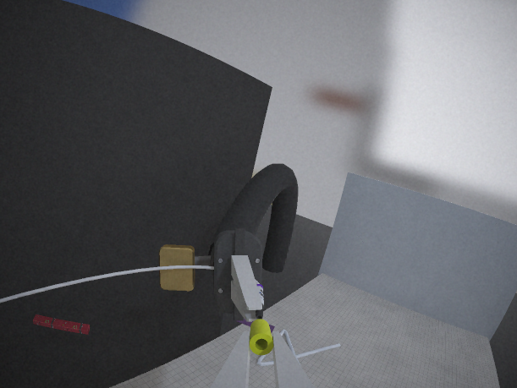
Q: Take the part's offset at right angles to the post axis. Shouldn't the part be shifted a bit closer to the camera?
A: No

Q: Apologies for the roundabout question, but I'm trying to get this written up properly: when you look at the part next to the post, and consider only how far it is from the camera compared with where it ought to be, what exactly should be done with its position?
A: Move it farther from the camera

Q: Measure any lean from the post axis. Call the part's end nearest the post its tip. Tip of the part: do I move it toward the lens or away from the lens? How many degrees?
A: Toward the lens, 13°
